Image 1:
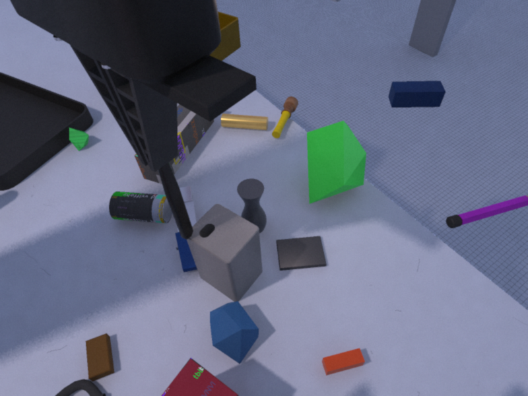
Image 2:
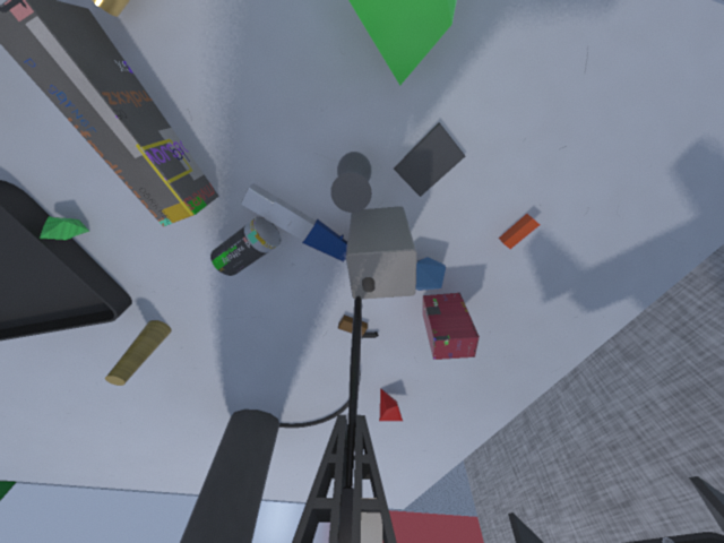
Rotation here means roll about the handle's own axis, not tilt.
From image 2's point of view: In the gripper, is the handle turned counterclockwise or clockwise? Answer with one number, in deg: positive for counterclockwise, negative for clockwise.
0
